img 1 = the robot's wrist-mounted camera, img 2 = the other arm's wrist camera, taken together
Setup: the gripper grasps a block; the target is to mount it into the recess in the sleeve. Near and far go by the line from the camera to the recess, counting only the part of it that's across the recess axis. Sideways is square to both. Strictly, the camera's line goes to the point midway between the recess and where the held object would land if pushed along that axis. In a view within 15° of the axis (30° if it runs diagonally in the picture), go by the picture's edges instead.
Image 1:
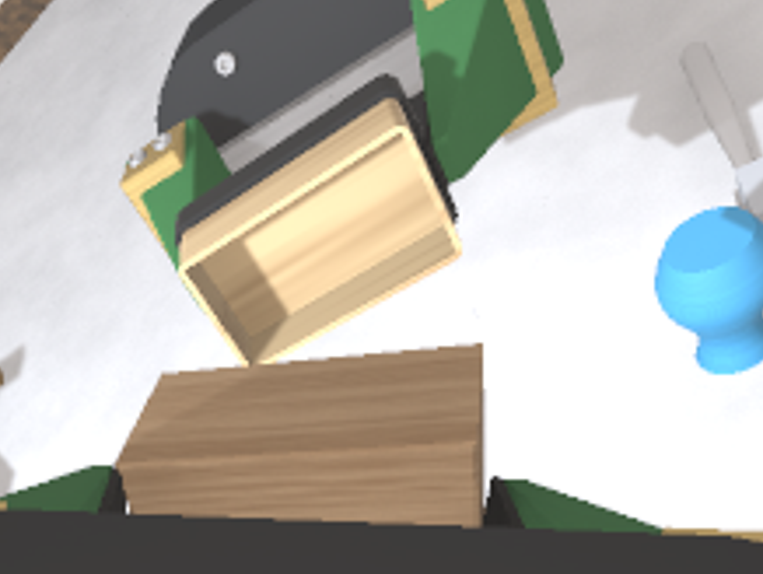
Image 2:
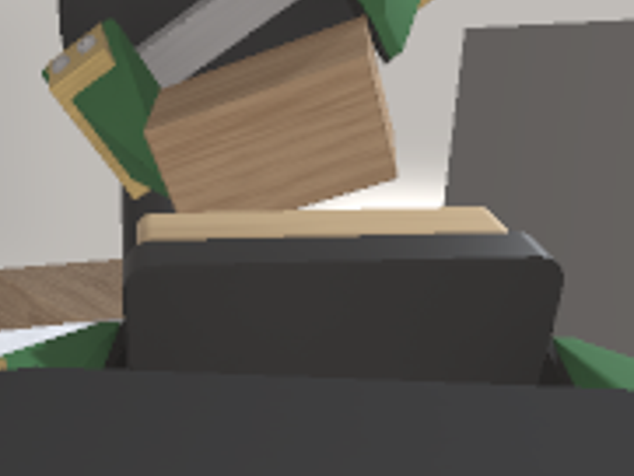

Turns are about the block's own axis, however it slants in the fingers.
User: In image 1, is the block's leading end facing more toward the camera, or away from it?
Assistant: away

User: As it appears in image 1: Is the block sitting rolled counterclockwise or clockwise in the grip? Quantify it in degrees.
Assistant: 12 degrees counterclockwise

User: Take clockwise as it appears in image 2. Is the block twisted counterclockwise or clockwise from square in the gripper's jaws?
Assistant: clockwise
